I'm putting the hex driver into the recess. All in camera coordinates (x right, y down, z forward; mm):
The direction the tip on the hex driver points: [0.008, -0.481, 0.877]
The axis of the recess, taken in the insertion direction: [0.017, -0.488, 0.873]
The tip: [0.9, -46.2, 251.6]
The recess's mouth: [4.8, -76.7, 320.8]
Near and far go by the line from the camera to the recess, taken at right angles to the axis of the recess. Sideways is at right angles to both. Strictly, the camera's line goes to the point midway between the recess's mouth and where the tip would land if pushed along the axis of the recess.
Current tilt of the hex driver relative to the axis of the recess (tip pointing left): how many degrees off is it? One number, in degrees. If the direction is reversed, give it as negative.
0
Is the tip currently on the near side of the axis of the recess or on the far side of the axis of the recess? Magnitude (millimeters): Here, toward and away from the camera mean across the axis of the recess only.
Near side, 7.1 mm
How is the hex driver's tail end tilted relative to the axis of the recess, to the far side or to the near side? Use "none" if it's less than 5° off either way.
none
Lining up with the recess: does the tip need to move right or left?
Right
